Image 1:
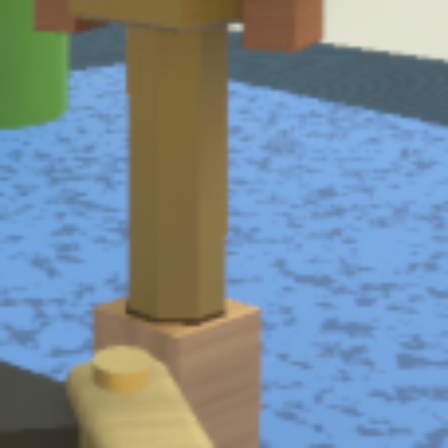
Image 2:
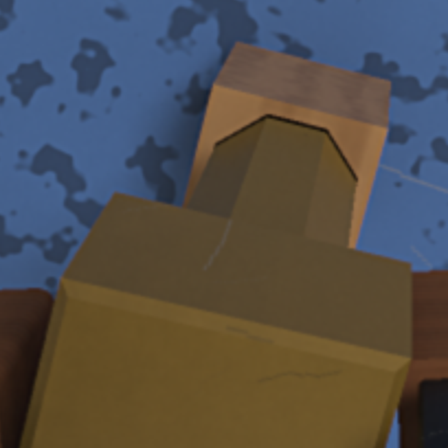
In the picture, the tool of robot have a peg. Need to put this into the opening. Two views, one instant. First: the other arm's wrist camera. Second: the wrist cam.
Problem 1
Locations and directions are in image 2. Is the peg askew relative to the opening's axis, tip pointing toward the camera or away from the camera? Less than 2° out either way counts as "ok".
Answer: ok

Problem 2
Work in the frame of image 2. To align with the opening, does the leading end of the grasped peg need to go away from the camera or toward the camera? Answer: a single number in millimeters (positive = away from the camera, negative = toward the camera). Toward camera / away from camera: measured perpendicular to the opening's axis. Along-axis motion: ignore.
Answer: 0.0

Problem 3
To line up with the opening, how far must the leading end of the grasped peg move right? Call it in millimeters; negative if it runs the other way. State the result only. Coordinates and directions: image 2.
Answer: 0.0

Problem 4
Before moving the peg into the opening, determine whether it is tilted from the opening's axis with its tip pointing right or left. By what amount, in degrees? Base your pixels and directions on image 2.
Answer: 0°
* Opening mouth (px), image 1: [176, 307]
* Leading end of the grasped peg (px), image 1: [176, 307]
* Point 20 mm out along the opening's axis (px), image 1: [176, 204]
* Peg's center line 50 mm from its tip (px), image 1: [176, 44]
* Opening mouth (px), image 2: [279, 189]
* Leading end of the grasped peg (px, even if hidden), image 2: [279, 189]
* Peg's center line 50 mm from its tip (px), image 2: [236, 340]
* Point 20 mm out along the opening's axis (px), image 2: [265, 239]
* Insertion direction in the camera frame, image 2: [-0.10, -0.21, 0.97]
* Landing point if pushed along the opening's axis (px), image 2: [279, 189]
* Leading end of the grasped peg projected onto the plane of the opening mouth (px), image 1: [176, 307]
